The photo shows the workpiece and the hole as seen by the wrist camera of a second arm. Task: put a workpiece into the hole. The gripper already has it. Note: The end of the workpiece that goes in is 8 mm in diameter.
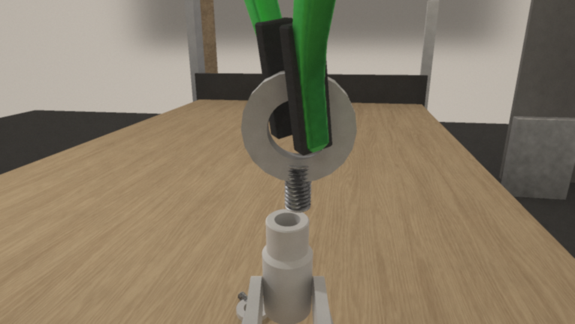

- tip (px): (297, 206)
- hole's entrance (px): (287, 219)
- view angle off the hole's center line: 58°
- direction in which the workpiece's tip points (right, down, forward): [0.00, 0.92, 0.39]
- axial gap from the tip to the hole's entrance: 7.4 mm
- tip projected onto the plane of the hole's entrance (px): (297, 227)
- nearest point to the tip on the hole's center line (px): (287, 199)

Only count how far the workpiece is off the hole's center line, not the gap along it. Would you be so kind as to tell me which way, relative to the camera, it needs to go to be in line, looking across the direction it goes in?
Away from the camera

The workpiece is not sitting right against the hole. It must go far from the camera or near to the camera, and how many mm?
Far from the camera, by 4.6 mm.
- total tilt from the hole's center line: 0°
